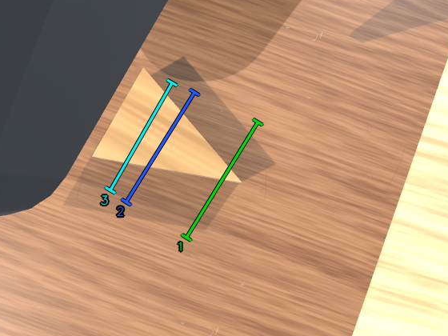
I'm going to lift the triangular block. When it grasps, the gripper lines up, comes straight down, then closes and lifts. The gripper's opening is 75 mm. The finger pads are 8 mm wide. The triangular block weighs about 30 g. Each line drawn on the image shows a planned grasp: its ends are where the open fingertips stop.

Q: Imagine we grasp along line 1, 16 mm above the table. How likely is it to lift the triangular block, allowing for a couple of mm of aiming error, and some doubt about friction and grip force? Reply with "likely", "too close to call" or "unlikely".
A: likely
